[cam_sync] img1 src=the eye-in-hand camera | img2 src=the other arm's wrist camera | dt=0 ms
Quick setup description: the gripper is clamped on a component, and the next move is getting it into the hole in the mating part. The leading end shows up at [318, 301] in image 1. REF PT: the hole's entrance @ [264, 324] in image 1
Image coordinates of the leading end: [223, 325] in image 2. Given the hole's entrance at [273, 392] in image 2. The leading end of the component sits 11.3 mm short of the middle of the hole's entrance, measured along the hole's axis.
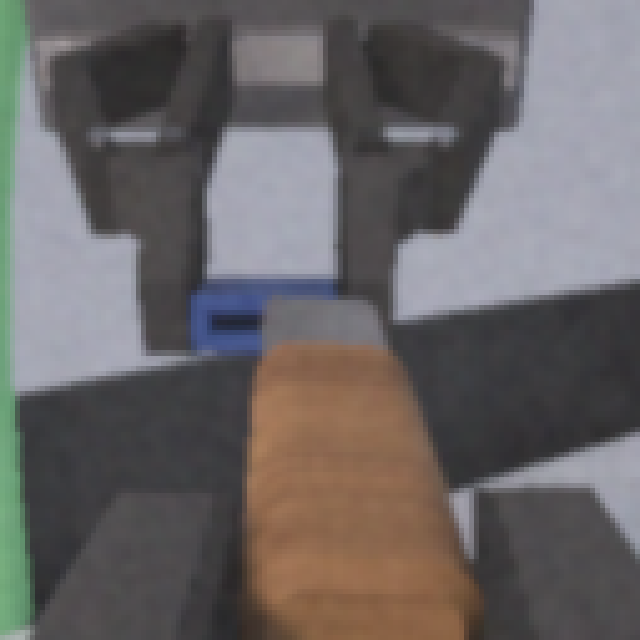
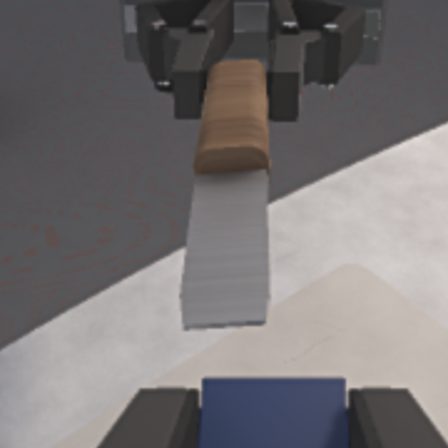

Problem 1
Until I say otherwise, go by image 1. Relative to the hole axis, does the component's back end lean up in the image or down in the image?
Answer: down
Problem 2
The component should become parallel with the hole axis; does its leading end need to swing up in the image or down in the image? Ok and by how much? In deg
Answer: down, 6°
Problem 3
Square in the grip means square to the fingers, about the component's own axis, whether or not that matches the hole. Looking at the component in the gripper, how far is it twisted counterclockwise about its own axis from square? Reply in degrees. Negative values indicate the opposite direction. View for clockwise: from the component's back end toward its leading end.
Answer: -5
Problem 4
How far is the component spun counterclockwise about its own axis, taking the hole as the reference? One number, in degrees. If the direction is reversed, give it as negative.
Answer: -4
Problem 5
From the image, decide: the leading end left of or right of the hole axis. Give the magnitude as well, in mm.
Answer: right, 9.2 mm
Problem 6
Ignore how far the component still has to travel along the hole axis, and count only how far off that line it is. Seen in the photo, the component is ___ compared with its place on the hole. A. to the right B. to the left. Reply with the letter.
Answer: A
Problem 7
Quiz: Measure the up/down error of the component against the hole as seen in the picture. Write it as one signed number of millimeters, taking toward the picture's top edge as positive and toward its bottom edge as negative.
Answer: +5.2 mm
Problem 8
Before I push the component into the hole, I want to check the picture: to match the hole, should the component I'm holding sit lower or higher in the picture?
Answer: lower
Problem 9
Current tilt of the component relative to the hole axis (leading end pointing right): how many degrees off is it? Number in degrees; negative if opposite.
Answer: -1
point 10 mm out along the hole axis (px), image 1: [262, 332]
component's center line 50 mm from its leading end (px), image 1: [328, 386]
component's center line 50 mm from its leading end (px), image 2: [231, 185]
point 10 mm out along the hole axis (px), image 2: [273, 348]
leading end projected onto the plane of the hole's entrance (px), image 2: [220, 374]
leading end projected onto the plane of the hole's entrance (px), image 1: [317, 294]
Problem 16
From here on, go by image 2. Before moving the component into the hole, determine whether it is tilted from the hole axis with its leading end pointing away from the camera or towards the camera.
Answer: towards
